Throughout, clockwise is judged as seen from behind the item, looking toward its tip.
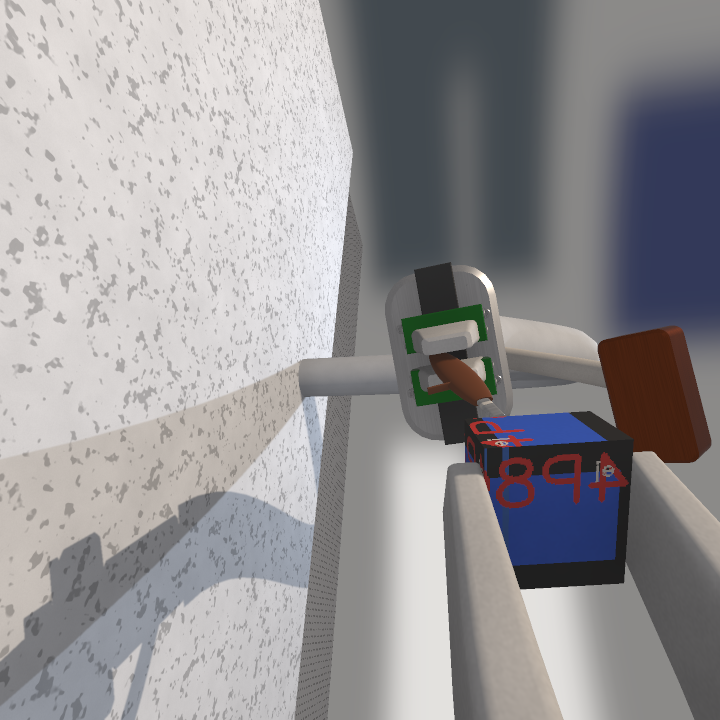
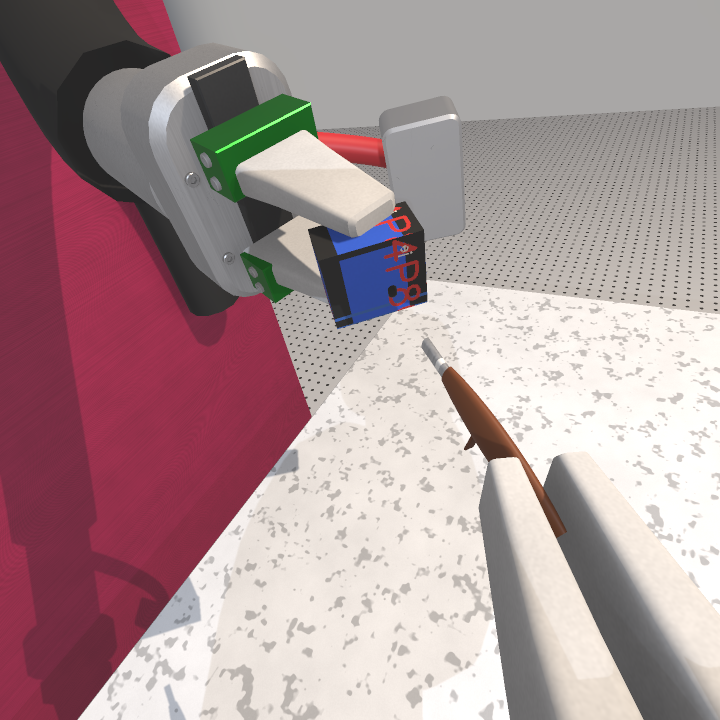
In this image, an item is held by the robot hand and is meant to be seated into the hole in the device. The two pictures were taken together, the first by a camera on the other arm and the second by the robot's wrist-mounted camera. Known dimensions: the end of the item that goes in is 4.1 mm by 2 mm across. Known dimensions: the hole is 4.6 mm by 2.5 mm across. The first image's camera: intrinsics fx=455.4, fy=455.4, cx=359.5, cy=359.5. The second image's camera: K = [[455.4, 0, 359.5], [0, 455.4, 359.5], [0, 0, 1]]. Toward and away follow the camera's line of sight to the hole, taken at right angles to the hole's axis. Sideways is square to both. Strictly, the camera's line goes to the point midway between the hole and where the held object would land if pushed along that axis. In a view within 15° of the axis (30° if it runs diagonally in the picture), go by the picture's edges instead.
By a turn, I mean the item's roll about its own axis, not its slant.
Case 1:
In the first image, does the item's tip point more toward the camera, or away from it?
Toward
